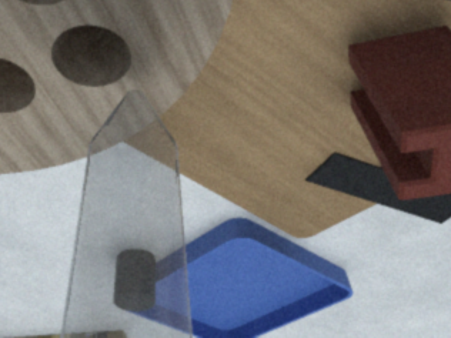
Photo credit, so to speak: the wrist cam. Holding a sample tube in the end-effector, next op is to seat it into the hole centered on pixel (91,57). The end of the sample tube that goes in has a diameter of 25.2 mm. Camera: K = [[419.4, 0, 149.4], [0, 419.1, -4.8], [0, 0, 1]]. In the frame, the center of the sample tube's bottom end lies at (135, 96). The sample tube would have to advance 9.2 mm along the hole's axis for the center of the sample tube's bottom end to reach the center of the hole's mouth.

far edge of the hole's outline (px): (88, 86)
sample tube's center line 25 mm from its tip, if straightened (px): (131, 162)
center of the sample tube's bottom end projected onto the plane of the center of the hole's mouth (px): (136, 77)

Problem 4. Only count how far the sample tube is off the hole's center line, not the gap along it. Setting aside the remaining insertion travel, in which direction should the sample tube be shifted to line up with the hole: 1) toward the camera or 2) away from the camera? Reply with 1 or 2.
1

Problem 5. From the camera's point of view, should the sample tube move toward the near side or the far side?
Toward the near side.

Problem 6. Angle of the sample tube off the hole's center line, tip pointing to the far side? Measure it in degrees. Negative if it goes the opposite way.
2.9

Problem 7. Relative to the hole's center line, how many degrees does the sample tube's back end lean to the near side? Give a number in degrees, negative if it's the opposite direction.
2.9
